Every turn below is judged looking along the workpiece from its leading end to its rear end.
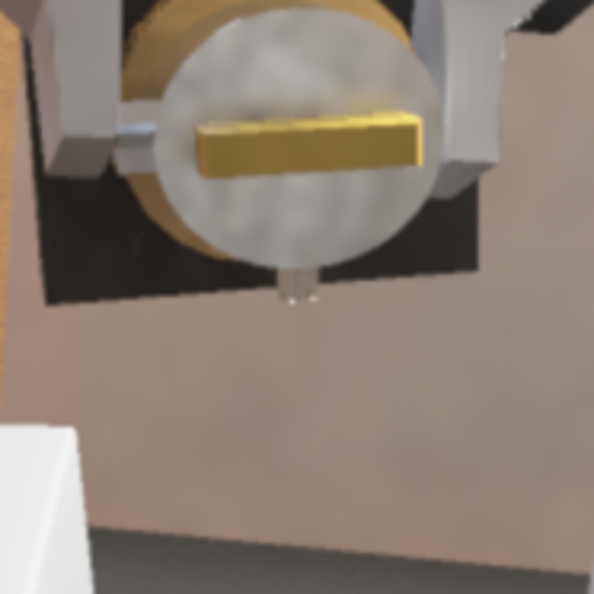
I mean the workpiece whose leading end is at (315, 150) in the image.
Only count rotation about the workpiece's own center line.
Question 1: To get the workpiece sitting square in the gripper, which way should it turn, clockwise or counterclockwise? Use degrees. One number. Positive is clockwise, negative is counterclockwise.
8
